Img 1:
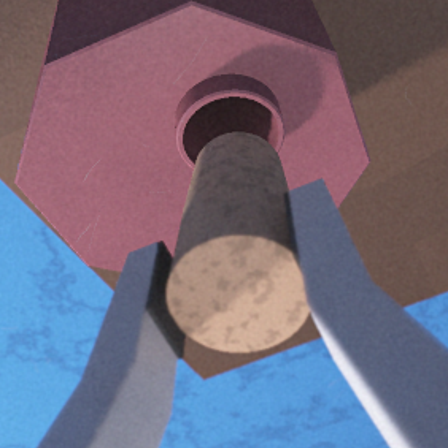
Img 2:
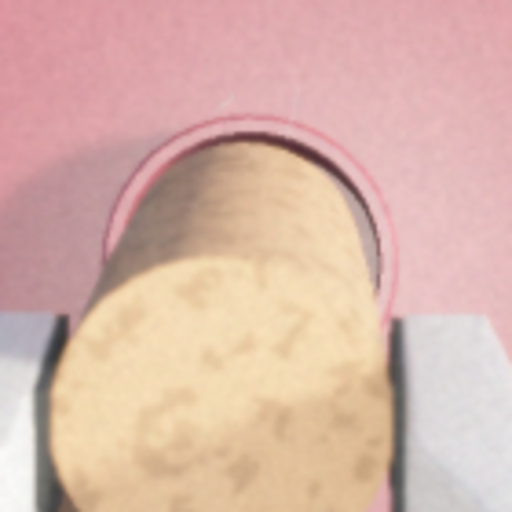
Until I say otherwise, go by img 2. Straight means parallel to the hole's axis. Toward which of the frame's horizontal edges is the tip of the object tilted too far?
Toward the top edge
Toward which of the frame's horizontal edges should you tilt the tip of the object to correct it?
Toward the bottom edge
